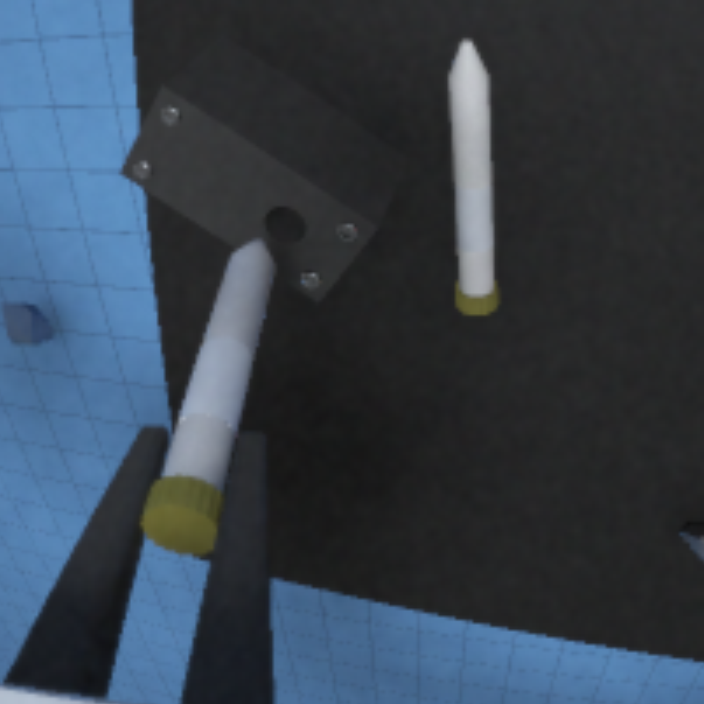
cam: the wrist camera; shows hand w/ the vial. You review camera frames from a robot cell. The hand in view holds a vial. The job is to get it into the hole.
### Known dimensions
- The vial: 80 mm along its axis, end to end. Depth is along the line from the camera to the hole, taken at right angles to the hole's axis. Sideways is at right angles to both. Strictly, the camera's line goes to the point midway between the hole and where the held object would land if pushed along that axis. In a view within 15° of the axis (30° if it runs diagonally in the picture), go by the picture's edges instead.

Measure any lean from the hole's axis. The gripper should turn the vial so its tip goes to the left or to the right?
So the tip goes to the right.

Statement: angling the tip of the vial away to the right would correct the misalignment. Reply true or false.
true

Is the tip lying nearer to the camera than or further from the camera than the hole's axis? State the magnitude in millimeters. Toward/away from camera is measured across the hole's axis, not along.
nearer, 6.9 mm

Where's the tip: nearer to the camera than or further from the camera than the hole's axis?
nearer
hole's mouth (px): (285, 225)
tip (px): (258, 243)
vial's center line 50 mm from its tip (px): (215, 396)
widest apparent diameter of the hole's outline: 43 px
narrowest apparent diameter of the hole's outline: 35 px
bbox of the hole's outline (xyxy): [264, 206, 306, 243]
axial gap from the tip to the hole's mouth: 20.8 mm
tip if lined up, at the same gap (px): (257, 271)
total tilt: 10 deg
